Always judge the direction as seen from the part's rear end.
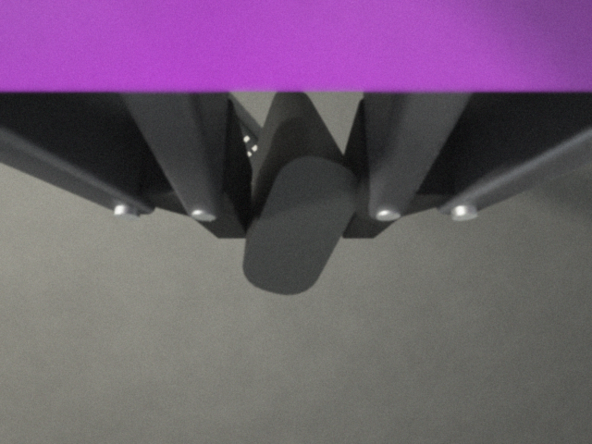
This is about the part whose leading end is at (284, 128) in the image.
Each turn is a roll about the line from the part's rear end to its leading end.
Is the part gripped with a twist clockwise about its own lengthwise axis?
Yes
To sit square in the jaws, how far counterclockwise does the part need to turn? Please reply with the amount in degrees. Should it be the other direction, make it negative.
+22.0
